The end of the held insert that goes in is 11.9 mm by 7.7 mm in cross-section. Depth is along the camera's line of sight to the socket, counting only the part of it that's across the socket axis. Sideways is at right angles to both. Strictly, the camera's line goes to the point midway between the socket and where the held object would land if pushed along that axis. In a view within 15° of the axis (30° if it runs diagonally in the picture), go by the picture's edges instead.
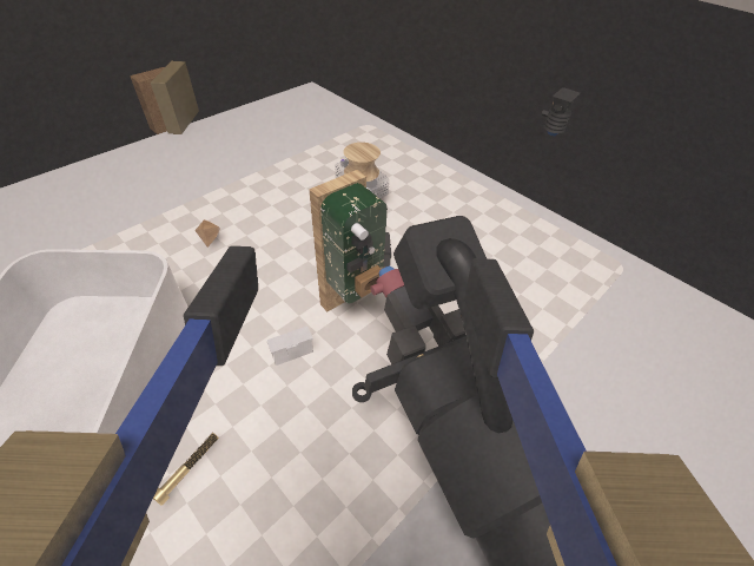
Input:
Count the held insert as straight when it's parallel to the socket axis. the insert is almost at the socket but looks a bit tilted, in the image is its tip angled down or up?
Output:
its tip is angled up.

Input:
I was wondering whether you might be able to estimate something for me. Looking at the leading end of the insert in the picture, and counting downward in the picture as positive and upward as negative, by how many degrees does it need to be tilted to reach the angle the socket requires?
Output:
+12°

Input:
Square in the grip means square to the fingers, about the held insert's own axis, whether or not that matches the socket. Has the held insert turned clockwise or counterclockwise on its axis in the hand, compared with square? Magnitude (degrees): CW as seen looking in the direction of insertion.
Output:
Can't tell exactly from this view: probably between 15° clockwise and 16° counterclockwise. I'd look again from closer, or from another side.

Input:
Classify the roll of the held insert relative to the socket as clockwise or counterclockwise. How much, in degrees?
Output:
Hard to tell from this view: somewhere between 17° clockwise and 14° counterclockwise. A closer look or another angle would help.
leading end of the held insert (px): (385, 269)
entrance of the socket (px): (372, 284)
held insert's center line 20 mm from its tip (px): (400, 292)
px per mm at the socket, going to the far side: 0.7
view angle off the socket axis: 59°
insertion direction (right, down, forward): [-0.62, -0.60, 0.51]
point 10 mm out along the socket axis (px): (381, 293)
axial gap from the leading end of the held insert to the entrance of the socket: 1 mm
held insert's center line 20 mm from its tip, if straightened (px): (404, 287)
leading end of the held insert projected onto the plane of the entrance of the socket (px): (384, 269)
